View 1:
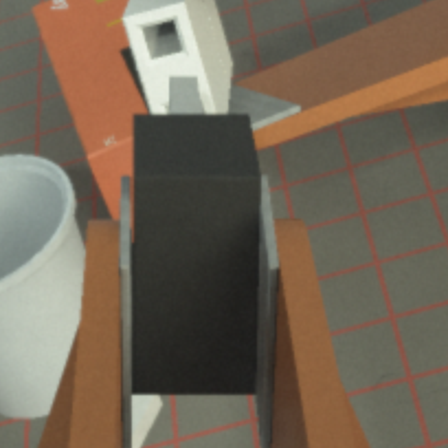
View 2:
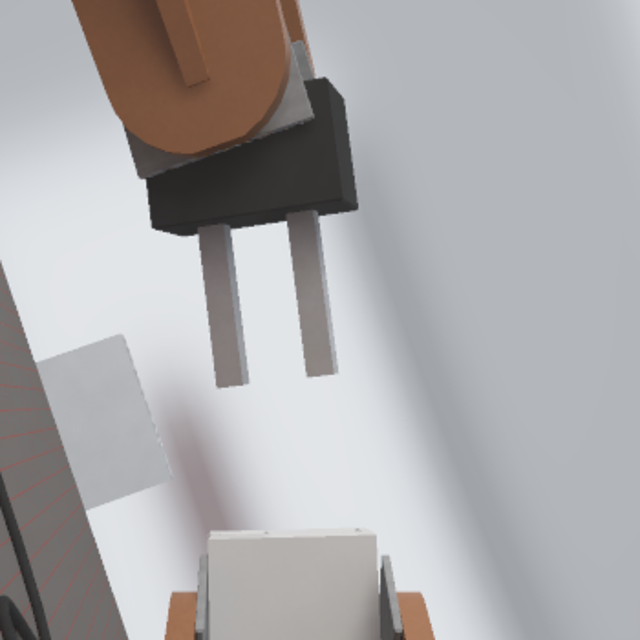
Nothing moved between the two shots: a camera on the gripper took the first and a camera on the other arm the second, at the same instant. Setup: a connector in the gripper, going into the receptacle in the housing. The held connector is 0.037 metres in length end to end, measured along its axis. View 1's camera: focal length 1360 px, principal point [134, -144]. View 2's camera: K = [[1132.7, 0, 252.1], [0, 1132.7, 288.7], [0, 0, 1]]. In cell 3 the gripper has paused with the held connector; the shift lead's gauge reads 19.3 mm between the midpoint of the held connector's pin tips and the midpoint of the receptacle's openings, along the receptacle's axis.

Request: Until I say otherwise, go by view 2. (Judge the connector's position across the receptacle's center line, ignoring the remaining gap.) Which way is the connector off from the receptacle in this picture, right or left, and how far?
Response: Left, 1.0 mm

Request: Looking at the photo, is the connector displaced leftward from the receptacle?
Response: Yes

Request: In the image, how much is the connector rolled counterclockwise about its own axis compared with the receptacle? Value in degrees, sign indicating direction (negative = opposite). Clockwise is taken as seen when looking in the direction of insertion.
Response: -17

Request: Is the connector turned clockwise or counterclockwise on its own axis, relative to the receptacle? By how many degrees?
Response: clockwise, 17°

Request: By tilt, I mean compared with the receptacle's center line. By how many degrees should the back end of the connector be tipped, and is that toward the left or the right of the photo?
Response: 5°, toward the right.

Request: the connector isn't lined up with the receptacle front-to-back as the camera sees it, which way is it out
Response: forward, toward the camera

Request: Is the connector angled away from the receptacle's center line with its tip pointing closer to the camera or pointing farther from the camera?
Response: farther
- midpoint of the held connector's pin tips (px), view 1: [182, 133]
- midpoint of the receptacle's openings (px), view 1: [173, 80]
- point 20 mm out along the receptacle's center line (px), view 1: [162, 131]
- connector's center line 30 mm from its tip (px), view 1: [192, 254]
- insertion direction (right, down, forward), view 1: [0.10, -0.16, 0.98]
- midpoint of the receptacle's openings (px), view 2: [289, 531]
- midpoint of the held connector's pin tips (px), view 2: [277, 381]
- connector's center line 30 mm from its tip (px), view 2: [249, 154]
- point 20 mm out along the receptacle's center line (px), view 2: [285, 377]
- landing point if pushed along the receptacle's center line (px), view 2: [282, 533]
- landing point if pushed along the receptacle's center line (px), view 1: [191, 84]
